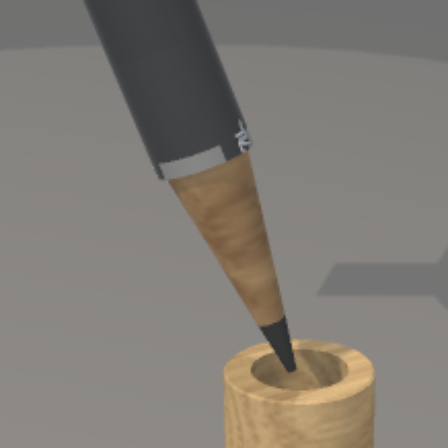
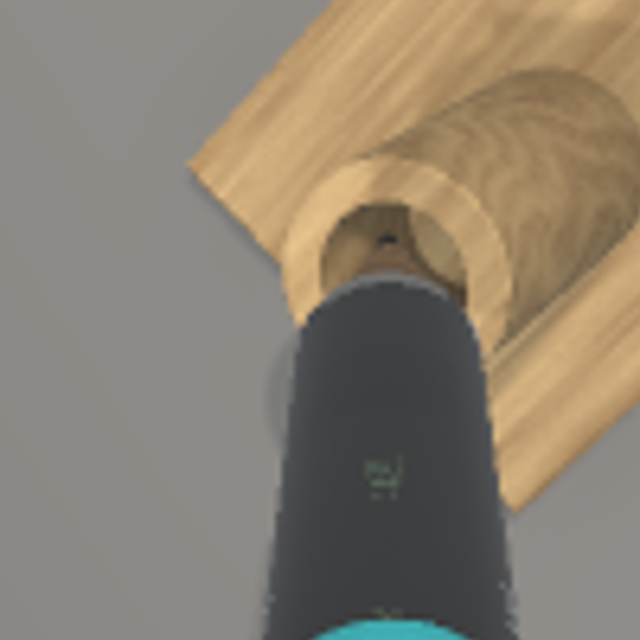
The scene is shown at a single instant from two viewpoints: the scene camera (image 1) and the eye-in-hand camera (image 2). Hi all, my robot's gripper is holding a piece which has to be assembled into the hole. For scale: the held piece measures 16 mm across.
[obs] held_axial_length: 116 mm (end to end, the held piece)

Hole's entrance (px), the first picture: (299, 369)
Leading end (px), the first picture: (292, 370)
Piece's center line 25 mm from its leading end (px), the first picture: (236, 233)
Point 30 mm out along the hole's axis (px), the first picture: (300, 201)
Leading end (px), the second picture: (388, 241)
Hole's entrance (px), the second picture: (392, 279)
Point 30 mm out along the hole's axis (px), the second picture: (271, 364)
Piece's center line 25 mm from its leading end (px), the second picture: (388, 316)
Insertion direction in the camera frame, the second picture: [0.37, -0.20, 0.91]
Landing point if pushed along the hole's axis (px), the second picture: (394, 237)
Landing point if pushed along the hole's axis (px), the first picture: (292, 380)
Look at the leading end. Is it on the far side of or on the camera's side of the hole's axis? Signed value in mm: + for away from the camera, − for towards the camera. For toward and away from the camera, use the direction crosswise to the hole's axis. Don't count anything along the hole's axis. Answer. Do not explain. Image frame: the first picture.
-4.3
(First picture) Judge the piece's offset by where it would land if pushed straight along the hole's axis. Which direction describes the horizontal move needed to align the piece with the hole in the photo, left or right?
Right
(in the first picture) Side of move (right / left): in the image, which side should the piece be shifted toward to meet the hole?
Right
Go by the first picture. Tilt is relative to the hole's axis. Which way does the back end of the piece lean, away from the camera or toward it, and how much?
Away from the camera, 6.2 degrees.
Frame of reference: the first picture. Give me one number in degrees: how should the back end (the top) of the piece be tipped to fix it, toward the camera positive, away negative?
+6.2°
